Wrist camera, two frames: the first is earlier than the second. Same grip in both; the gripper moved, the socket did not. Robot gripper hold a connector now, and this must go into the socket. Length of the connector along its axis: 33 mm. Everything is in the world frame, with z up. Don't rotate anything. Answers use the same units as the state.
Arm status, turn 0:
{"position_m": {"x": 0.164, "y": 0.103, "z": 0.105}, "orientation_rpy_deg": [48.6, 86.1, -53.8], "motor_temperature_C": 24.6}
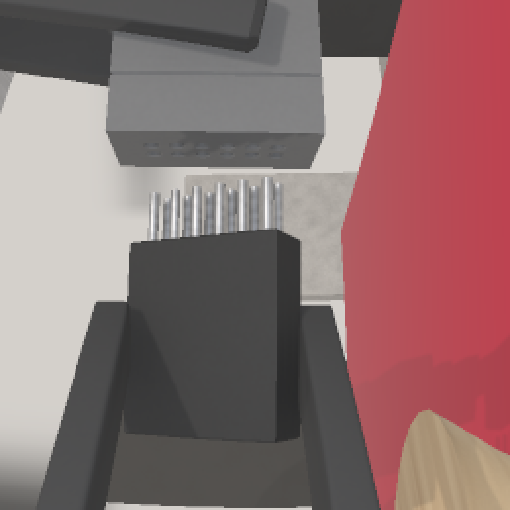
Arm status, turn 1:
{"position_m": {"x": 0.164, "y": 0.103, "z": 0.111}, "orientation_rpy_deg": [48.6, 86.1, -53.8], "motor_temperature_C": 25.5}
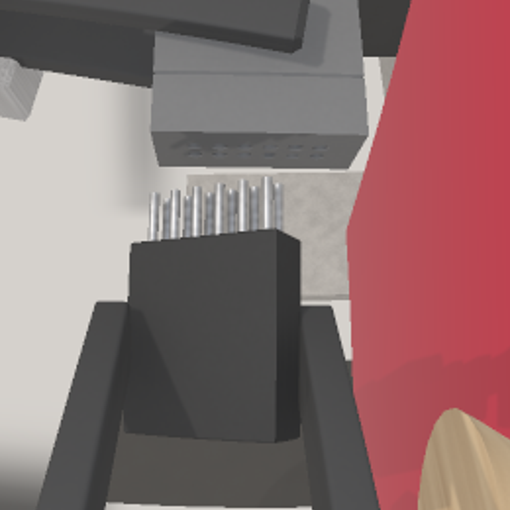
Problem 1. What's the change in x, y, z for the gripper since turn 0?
{"x": 0.000, "y": 0.000, "z": 0.006}
